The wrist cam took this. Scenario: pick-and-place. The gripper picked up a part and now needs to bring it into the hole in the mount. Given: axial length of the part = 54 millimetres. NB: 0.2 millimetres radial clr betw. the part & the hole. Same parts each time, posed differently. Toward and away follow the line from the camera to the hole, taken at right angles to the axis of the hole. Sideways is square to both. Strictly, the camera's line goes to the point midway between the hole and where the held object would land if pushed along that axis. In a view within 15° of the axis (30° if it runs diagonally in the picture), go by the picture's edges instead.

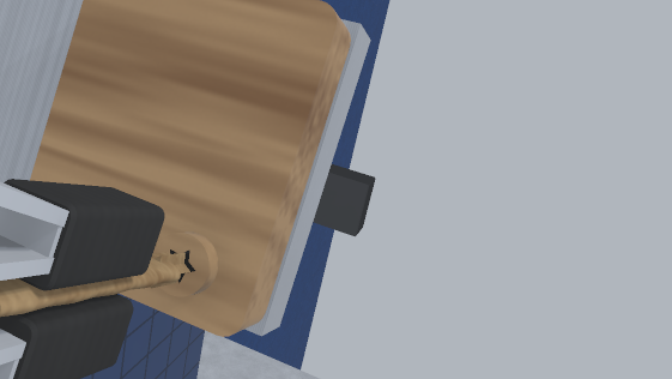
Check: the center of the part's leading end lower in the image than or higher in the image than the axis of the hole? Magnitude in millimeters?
0 mm
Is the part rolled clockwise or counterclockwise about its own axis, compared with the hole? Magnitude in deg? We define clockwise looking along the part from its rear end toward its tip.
0 degrees
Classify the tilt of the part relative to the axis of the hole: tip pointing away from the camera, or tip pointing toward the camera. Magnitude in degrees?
Away, 1 degree
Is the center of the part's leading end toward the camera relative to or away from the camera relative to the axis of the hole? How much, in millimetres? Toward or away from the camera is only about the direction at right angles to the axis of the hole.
0 mm
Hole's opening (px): [179, 264]
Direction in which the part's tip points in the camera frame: [0.32, 0.06, 0.95]
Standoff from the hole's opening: 2 mm

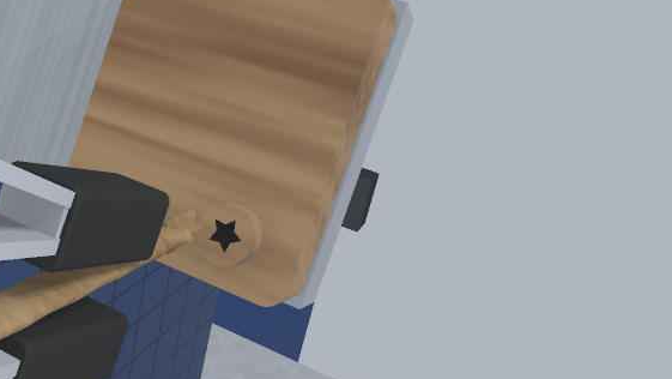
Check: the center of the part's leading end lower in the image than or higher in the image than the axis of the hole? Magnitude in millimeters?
Higher, 2 mm
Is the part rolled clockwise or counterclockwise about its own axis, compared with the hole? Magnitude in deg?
Counterclockwise, 14 degrees
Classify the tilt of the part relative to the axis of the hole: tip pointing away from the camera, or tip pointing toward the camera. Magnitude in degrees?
Toward, 5 degrees
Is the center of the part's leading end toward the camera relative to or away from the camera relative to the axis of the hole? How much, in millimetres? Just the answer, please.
Away, 5 mm
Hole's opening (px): [225, 234]
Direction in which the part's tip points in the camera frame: [0.39, -0.16, 0.91]
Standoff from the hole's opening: 6 mm

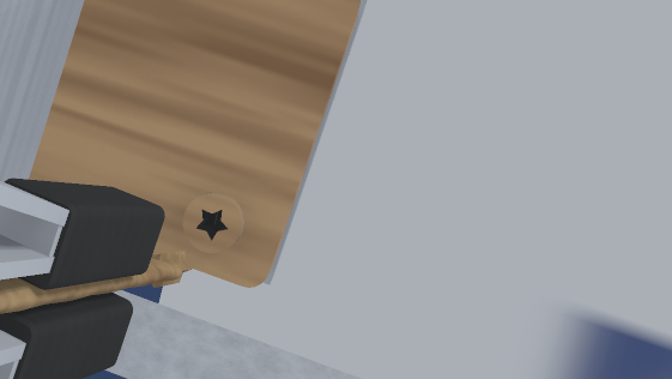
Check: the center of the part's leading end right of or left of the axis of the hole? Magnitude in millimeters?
Left, 5 mm
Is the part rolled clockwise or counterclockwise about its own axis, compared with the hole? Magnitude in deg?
Counterclockwise, 10 degrees
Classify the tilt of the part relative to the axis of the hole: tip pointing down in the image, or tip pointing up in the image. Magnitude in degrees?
Down, 5 degrees
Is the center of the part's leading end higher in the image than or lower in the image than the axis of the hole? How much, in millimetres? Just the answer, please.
Lower, 7 mm
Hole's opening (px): [211, 223]
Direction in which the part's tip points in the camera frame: [0.33, 0.06, 0.94]
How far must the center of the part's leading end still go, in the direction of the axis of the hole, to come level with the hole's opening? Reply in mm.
Can't tell exactly from nearly end-on: probably 7 to 22 mm. A side view would settle it.

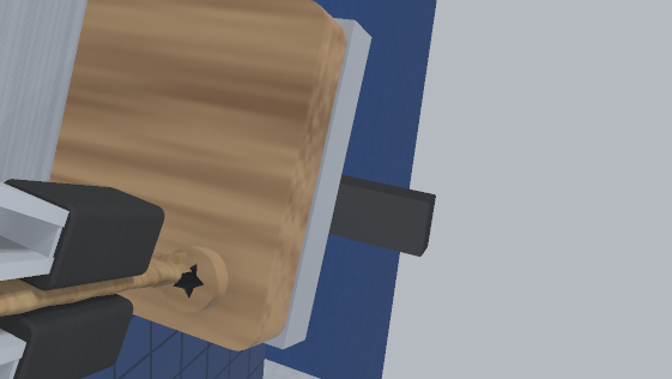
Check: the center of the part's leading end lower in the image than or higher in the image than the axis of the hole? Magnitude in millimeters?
Higher, 3 mm
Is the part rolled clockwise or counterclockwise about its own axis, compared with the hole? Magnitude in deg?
Clockwise, 5 degrees
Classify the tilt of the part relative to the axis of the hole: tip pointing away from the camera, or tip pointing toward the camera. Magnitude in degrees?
Away, 5 degrees
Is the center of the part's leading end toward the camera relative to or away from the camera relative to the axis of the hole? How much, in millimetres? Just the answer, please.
Away, 2 mm
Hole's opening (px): [188, 279]
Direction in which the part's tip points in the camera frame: [0.33, 0.06, 0.94]
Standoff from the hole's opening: 0 mm

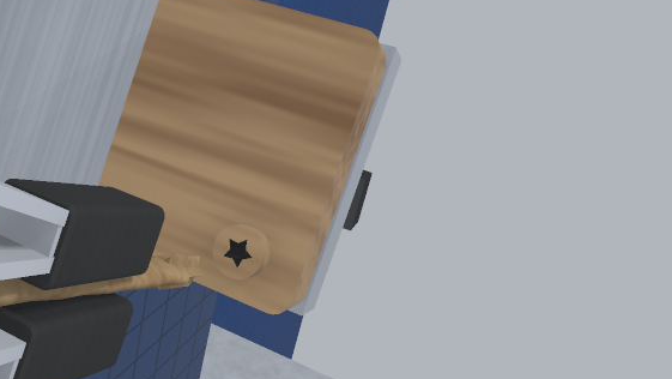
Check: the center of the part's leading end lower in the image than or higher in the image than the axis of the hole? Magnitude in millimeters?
Lower, 2 mm
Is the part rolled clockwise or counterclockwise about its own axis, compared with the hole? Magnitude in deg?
Clockwise, 1 degree
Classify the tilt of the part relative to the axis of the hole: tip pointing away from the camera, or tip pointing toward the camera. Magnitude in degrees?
Toward, 7 degrees
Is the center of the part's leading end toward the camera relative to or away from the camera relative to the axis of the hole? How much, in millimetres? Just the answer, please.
Away, 1 mm
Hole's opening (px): [237, 251]
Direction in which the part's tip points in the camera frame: [0.43, 0.08, 0.90]
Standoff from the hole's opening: 25 mm

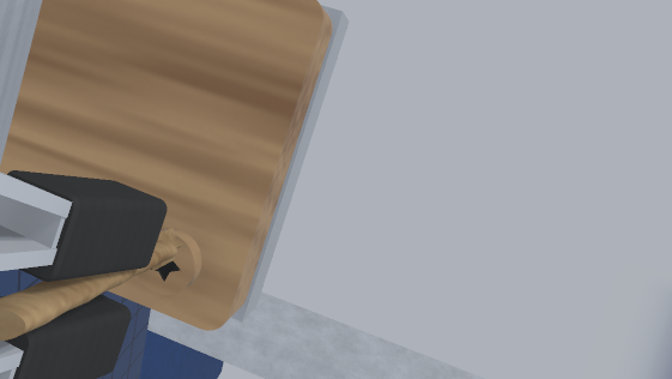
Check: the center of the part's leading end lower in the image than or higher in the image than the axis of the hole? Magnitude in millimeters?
Higher, 3 mm
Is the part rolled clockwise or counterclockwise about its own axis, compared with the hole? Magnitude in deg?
Counterclockwise, 20 degrees
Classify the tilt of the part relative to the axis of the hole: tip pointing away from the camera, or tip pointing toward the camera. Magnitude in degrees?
0 degrees
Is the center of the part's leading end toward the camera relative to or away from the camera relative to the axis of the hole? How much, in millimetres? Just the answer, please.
Toward, 3 mm
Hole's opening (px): [164, 263]
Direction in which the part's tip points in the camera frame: [0.24, -0.07, 0.97]
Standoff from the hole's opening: 0 mm
